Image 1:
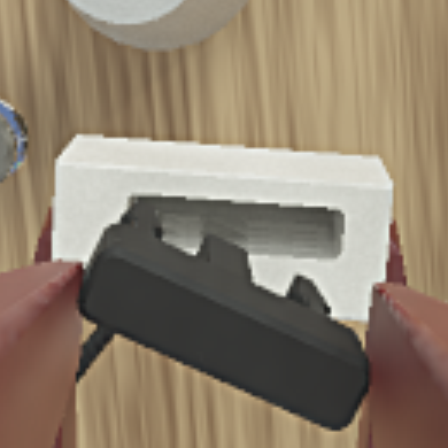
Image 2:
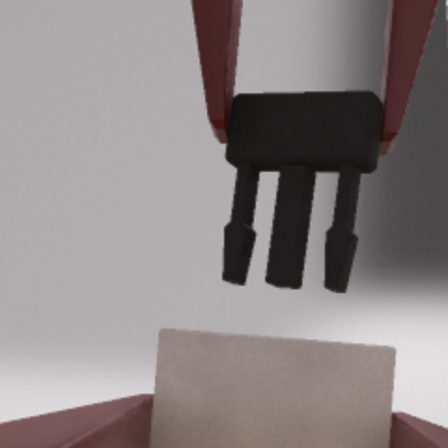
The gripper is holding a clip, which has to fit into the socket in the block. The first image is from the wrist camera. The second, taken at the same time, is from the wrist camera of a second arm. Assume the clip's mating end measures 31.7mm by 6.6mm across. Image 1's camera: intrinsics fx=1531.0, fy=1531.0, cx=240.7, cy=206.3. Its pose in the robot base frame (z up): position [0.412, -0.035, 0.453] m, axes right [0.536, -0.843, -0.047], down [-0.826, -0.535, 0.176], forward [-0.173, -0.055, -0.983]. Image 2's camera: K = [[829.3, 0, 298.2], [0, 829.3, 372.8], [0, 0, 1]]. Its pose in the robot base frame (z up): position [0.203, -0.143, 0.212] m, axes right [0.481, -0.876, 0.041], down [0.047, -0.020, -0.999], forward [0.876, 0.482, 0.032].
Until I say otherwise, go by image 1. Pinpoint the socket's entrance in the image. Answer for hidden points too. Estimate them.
(234, 227)
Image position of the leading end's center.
(216, 260)
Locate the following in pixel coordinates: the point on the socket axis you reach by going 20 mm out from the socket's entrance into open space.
(232, 255)
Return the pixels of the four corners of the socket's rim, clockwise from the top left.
(127, 193), (345, 209), (341, 261), (124, 245)
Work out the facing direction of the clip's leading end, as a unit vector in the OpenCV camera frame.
[-0.04, -0.18, 0.98]
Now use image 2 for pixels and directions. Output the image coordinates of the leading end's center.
(283, 286)
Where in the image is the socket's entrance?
(288, 341)
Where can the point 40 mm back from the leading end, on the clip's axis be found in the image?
(305, 114)
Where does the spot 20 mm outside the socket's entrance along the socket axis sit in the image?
(295, 255)
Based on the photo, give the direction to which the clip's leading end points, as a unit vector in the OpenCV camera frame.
[-0.13, 0.99, -0.03]
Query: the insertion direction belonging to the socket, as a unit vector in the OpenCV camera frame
[-0.08, 1.00, -0.03]
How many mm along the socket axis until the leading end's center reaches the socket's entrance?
12.3 mm
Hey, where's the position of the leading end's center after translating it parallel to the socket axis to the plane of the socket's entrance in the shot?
(278, 340)
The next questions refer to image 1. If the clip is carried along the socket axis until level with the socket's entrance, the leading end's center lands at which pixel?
(218, 242)
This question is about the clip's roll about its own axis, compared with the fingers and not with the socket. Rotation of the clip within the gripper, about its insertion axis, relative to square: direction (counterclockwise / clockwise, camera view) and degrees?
clockwise, 22°
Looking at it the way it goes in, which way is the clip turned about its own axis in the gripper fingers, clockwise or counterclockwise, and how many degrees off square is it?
22° clockwise
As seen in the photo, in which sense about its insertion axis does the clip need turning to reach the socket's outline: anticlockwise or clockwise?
anticlockwise
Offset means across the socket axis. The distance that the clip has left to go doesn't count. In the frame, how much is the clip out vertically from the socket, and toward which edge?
2.4 mm, toward the bottom edge
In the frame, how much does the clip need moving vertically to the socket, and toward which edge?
2.4 mm, toward the top edge
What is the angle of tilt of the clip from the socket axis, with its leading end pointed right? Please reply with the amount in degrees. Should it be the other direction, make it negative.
-3
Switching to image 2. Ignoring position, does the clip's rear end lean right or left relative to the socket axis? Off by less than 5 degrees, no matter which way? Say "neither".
neither
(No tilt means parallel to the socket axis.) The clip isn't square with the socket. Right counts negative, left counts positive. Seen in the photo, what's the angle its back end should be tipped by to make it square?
3°
